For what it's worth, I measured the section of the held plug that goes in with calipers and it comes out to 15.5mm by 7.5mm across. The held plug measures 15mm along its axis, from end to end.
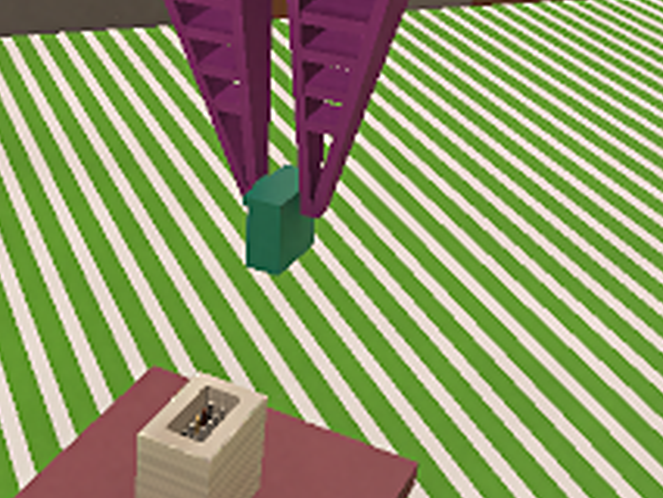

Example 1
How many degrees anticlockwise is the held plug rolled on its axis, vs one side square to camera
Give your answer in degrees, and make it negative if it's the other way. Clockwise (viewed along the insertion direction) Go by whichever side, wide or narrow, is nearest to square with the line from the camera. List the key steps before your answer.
Across its bottom, its midline runs from (263, 250) to (297, 260)
Square to the camera, that would run from (260, 255) to (299, 256)
So it's rolled about 27° clockwise
Answer: -27
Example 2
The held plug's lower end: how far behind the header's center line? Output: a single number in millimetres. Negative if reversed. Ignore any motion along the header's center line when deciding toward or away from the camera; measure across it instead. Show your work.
Bottom at (280, 255), header at (204, 412)
Gap along the axis ≈ 23.5 mm
Pushed straight in, it lands at (271, 356)
Its miss has a component of 61.3 px away from the viewer
Scale that way ≈ 3.03 px/mm
Offset = 61.3 / 3.03 = 20.2 mm
Answer: 20.2
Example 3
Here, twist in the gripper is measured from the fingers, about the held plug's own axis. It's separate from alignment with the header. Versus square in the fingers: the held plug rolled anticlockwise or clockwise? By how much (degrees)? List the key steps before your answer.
Across its bottom, its midline runs from (263, 250) to (297, 260)
Square in the fingers, that would run from (263, 250) to (297, 260)
So it's rolled about 0°
Answer: 0 deg
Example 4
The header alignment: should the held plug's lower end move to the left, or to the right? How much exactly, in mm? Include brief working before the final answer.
Bottom at (280, 255), header at (204, 412)
Gap along the axis ≈ 23.5 mm
Pushed straight in, it lands at (271, 356)
Its miss has a component of 63.0 px to the right
Scale that way ≈ 5.13 px/mm
Offset = 63.0 / 5.13 = 12.3 mm
Answer: left, 12.3 mm
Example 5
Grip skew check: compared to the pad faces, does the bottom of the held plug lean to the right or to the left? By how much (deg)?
0 deg
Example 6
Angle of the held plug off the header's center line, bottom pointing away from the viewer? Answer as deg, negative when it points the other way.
-1
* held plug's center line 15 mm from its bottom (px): (282, 186)
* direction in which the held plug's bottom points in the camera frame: [-0.01, 0.92, 0.39]
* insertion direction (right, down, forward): [-0.05, 0.91, 0.41]
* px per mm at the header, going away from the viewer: 3.3
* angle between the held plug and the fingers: 6 deg
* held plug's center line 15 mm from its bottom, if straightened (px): (285, 187)
